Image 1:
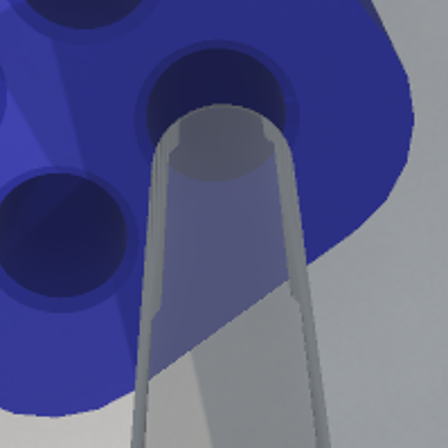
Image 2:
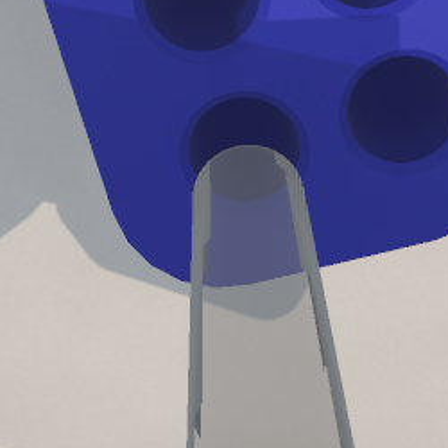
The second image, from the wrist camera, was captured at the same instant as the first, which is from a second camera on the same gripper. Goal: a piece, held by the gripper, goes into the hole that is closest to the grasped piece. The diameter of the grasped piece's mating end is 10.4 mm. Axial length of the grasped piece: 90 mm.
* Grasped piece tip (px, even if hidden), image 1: [222, 167]
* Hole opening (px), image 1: [216, 120]
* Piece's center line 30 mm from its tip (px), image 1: [227, 355]
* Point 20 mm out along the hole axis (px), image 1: [229, 216]
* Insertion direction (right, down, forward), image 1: [0.00, -0.44, 0.90]
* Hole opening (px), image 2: [244, 153]
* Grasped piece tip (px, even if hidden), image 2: [248, 194]
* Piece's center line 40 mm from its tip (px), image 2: [265, 402]
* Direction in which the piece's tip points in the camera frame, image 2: [-0.01, -0.41, 0.91]
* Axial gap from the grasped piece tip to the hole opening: 11 mm
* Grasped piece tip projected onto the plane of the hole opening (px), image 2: [245, 153]
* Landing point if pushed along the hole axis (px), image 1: [215, 118]
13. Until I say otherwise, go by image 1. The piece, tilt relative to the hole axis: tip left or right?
Right
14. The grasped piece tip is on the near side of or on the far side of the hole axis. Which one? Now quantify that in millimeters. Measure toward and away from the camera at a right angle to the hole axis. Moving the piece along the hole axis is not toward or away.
0 mm
